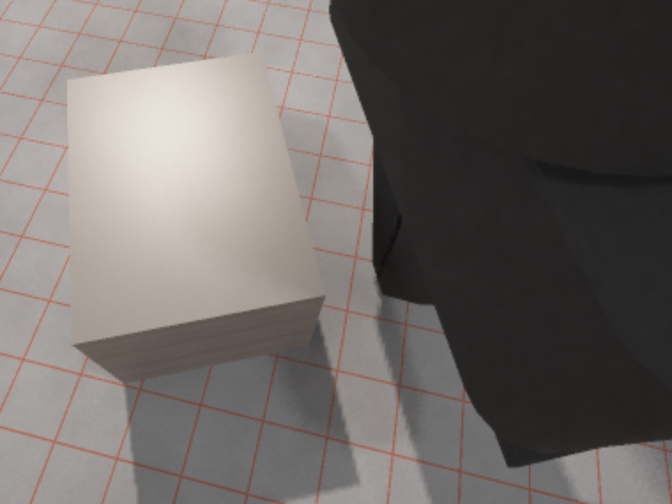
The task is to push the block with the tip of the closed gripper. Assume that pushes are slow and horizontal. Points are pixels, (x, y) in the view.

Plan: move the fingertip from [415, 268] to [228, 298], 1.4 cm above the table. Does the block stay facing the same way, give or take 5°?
No
